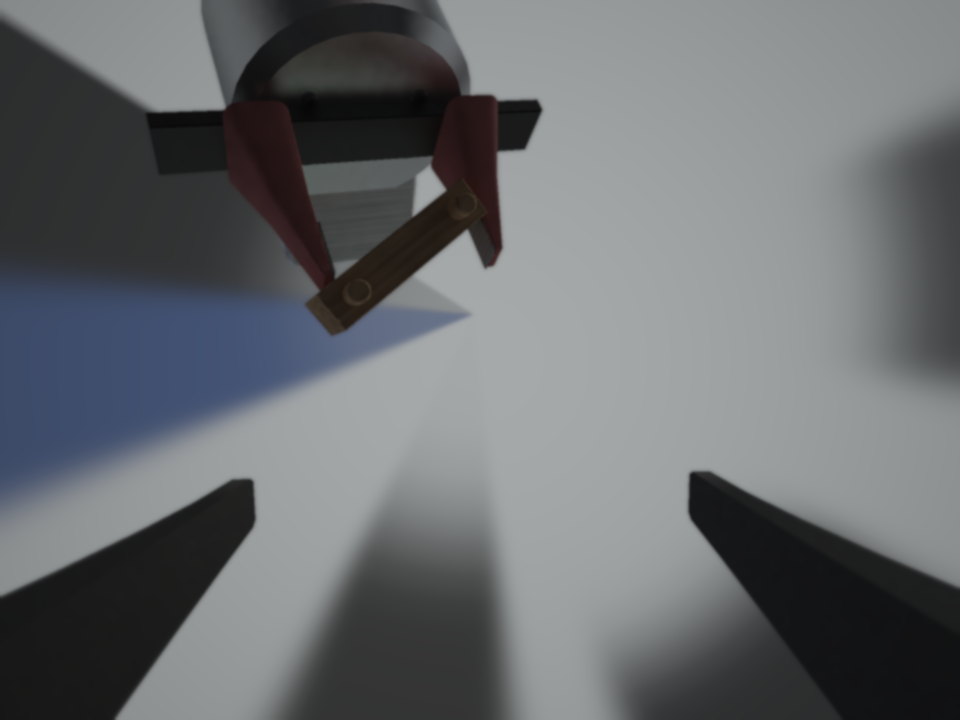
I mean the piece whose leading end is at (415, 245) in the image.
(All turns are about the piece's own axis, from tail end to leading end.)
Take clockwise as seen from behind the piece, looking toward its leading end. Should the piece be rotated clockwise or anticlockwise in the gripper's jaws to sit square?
Anticlockwise
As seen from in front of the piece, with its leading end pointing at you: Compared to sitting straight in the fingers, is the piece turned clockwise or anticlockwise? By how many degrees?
29.6 degrees anticlockwise
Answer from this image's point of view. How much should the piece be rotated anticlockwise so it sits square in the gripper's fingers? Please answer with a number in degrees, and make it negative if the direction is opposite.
-29.6
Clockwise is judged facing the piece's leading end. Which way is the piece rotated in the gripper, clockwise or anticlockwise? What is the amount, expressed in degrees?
29.6 degrees anticlockwise
